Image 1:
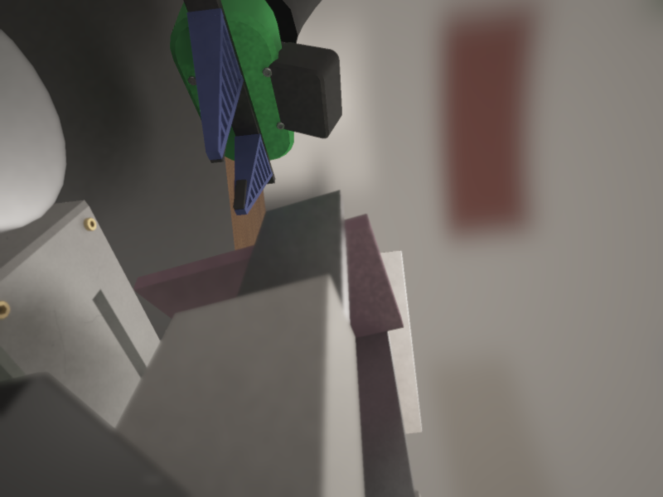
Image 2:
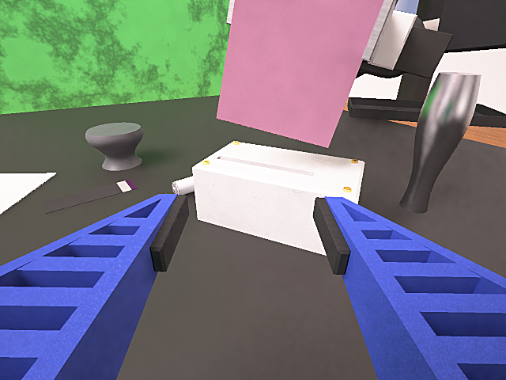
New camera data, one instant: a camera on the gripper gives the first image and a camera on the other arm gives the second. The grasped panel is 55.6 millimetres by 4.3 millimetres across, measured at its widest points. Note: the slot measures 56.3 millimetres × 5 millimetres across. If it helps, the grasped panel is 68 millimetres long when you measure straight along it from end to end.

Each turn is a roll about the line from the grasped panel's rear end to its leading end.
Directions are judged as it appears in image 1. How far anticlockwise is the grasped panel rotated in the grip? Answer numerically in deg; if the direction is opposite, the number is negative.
16
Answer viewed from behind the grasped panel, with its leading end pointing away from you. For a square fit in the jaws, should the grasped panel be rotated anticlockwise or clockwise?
clockwise
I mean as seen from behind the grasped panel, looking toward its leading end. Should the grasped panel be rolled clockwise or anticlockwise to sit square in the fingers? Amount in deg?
clockwise, 16°
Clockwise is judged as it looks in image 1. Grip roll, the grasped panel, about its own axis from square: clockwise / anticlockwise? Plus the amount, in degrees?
anticlockwise, 16°
